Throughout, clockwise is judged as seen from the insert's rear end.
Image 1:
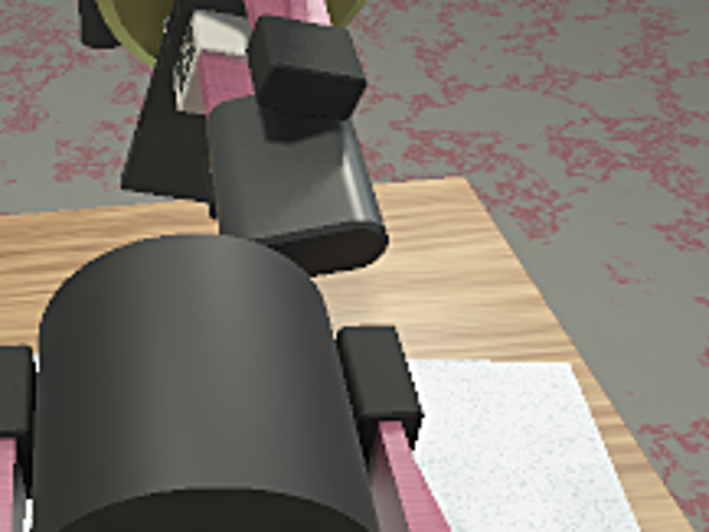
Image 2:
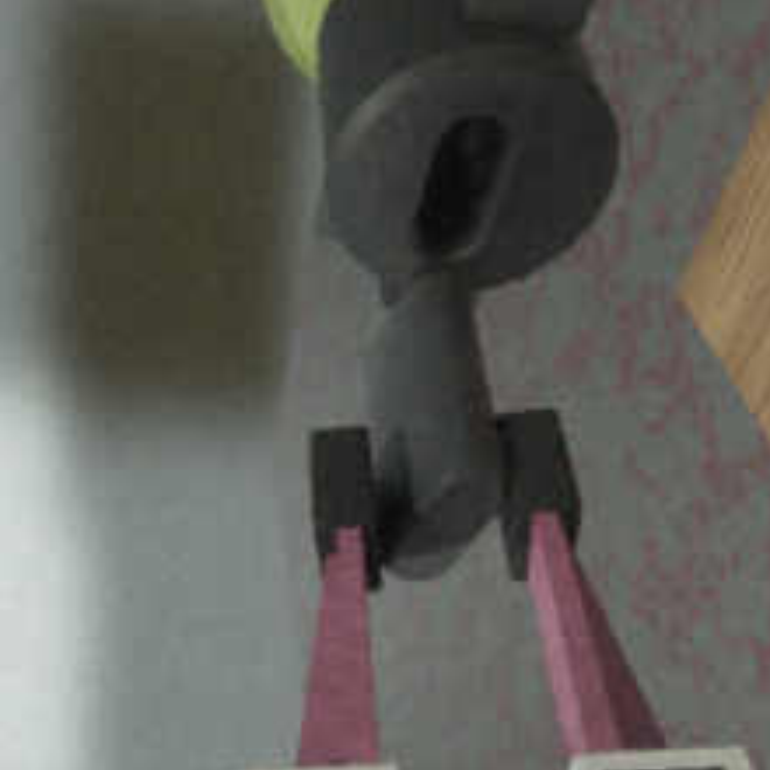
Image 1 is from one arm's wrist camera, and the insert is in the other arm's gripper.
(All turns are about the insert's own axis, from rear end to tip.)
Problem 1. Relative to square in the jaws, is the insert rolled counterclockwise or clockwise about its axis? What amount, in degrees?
clockwise, 27°

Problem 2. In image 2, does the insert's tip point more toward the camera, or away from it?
away
